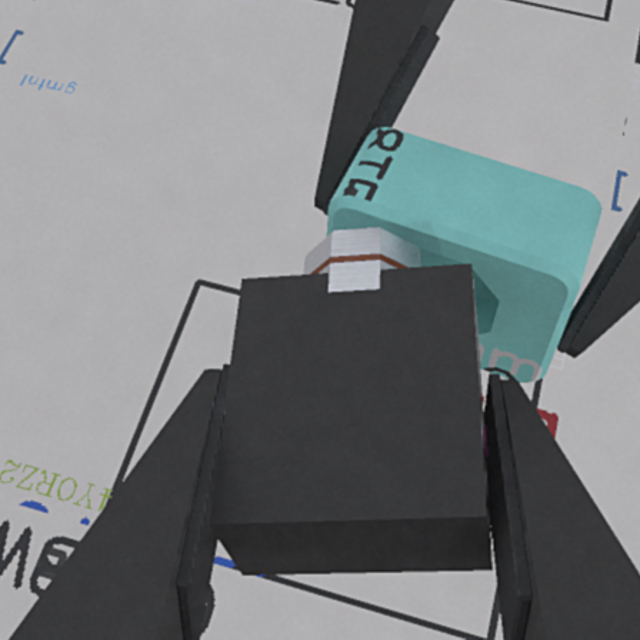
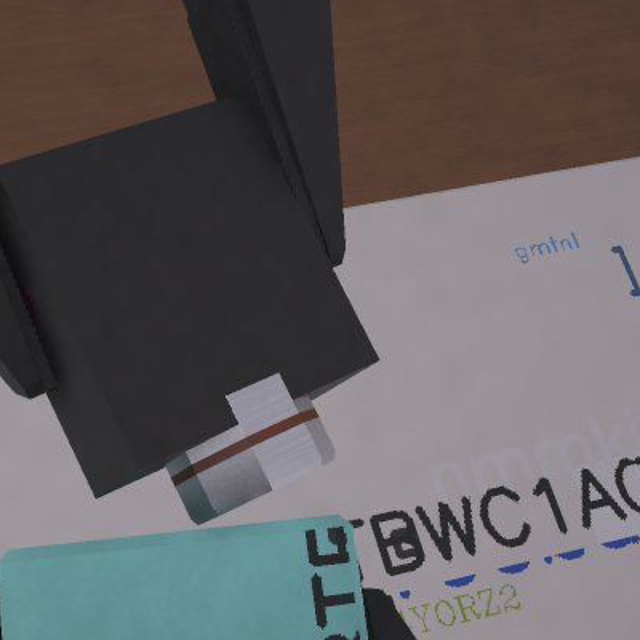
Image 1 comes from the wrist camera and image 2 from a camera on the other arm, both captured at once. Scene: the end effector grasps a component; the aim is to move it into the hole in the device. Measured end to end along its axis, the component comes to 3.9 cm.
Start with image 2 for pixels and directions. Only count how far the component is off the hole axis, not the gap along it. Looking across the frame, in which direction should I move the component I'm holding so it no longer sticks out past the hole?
To the left.

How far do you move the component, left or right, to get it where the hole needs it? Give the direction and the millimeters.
11 mm left

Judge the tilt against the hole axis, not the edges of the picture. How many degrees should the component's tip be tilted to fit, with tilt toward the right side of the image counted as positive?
-19.5°

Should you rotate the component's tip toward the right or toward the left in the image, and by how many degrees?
Toward the left, 19.5°

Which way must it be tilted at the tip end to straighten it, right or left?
left

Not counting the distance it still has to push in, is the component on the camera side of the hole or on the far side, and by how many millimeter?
On the camera side, 4 mm.

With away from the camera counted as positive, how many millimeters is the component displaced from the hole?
-4 mm

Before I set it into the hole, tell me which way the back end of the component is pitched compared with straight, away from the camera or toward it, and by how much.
Toward the camera by 2.0°

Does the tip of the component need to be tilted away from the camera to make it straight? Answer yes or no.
no
